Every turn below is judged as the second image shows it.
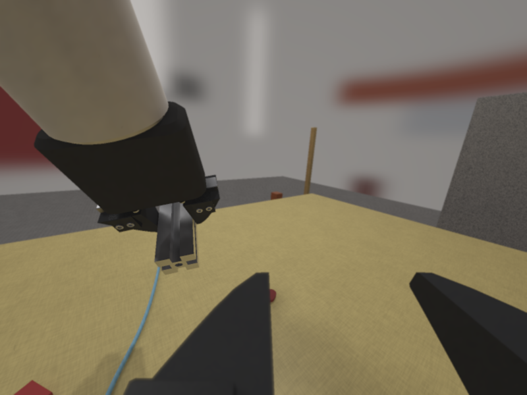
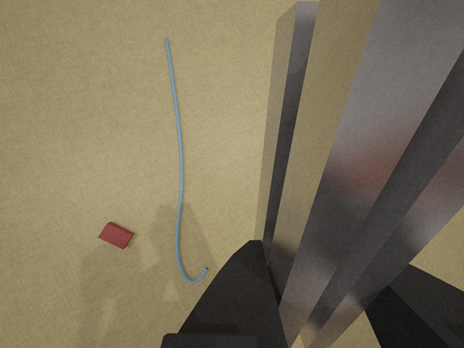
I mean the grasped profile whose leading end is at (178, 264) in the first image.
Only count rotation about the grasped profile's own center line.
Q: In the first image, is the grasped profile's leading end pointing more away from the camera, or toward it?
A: Toward
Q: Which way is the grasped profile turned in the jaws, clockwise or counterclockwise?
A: Counterclockwise
